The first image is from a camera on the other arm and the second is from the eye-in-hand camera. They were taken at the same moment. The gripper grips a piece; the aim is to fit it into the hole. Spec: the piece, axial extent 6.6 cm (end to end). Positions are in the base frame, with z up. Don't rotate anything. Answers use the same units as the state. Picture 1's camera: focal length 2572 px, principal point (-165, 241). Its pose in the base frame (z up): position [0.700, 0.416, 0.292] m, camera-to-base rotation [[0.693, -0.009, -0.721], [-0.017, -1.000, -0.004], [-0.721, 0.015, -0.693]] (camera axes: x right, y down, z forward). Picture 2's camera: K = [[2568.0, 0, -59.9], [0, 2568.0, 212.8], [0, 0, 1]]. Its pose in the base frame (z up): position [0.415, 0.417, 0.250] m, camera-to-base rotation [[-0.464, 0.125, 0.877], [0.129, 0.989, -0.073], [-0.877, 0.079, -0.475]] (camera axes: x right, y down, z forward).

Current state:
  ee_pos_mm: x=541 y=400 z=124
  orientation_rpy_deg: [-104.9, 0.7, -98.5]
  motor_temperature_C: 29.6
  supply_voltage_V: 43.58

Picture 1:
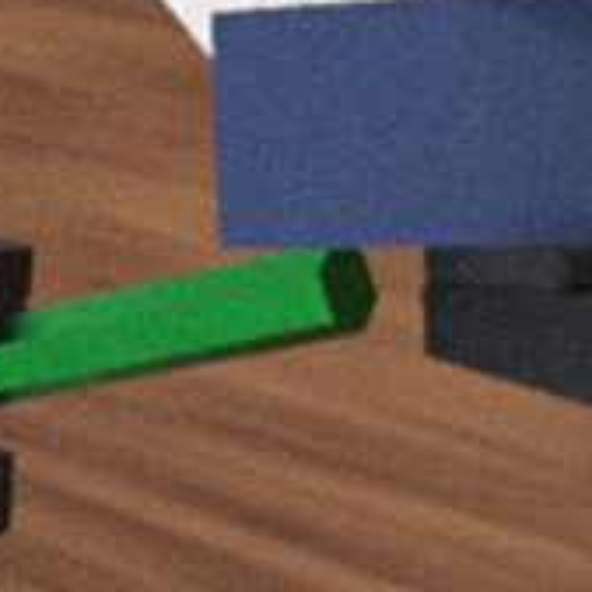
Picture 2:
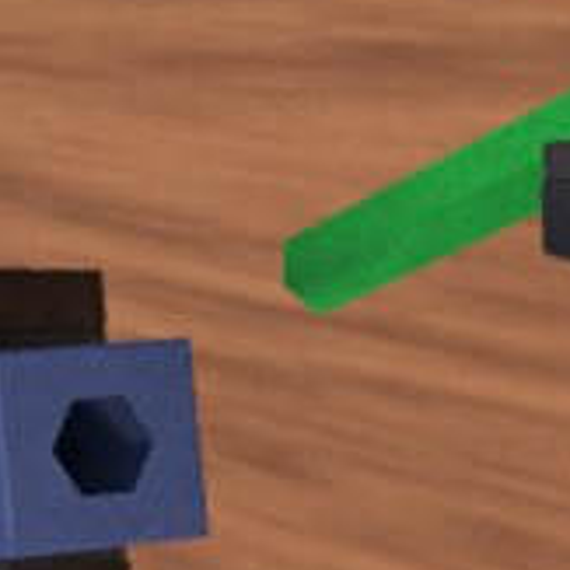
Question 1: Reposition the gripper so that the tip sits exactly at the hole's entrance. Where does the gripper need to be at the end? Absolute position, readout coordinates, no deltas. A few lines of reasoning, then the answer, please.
Now at x=541 y=400 z=124
Move by x=7 y=12 z=18
x: 541 + 7 = 548
y: 400 + 12 = 412
z: 124 + 18 = 142
=> x=548 y=412 z=142
